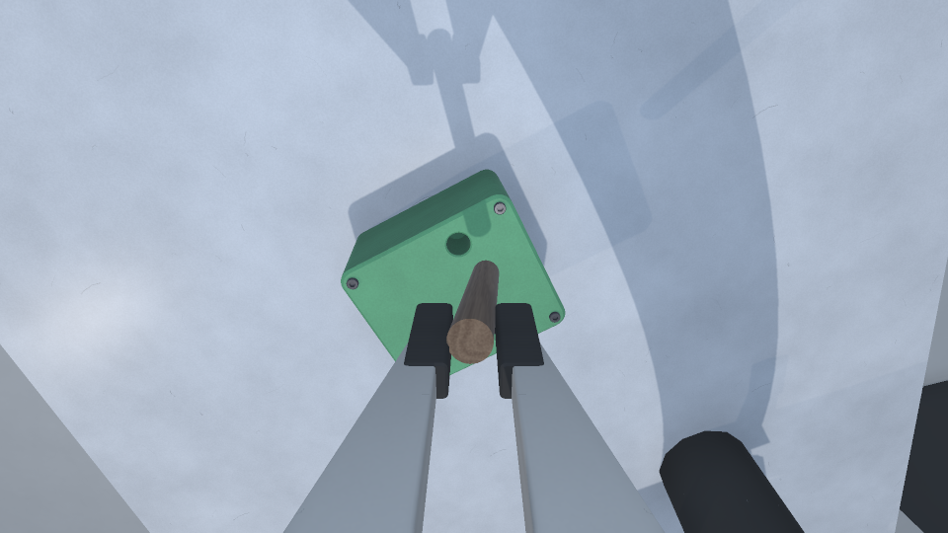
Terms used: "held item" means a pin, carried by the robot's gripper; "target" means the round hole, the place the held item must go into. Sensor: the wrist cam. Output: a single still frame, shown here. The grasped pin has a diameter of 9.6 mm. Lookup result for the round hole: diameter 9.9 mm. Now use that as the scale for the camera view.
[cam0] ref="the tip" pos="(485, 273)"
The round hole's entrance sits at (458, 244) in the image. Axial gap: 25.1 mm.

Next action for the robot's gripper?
Swing the pin's back end 5.7° right and 15.6° to the far side, pivoting on its tip. Shift the pin 0.008 m left and 0.003 m to the near side. Then guide it straight in.

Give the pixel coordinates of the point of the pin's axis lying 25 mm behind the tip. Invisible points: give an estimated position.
(482, 287)

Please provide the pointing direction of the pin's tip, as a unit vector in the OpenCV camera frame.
[0.07, -0.17, 0.98]

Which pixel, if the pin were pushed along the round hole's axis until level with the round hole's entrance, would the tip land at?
(479, 247)
